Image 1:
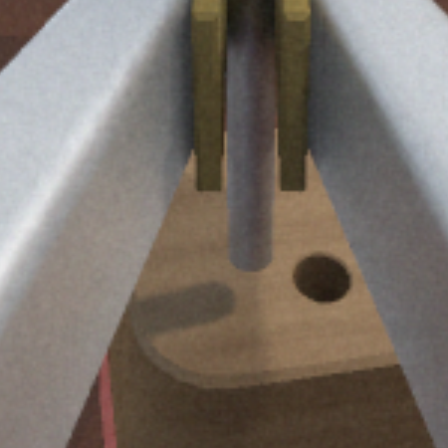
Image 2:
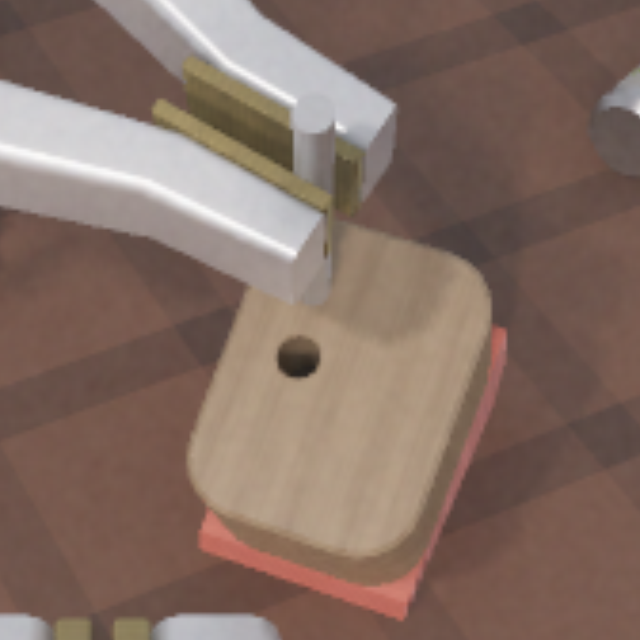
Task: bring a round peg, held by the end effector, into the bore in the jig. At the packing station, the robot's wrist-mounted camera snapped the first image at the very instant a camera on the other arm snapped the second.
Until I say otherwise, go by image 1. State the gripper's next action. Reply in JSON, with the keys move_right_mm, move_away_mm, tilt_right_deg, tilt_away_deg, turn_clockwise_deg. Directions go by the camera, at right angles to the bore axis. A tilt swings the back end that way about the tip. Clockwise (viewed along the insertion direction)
{"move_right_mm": 8.8, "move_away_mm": 3.8, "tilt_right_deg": 5, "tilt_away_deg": -2, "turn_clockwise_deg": 0}
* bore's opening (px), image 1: (321, 276)
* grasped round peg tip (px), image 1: (250, 254)
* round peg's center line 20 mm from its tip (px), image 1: (250, 117)
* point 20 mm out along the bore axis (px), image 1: (341, 154)
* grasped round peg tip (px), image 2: (313, 289)
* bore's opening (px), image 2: (298, 356)
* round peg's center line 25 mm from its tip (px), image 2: (313, 230)
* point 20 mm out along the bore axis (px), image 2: (285, 321)
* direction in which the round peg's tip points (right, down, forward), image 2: [0.12, 0.20, 0.97]
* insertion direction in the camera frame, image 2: [0.21, 0.16, 0.96]
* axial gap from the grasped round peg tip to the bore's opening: 5.9 mm
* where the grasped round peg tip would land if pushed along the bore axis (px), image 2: (316, 300)
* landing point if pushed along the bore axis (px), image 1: (246, 289)
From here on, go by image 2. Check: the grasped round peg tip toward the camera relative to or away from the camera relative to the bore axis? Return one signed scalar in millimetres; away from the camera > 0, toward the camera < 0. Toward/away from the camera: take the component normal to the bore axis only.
+7.8
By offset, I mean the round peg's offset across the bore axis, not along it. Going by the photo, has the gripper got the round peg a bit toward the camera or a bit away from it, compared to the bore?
A bit away from the camera, 7.8 mm.
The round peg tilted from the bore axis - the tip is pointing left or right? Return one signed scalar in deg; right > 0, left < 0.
-6
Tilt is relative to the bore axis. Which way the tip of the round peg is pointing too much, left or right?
It points too much to the left.
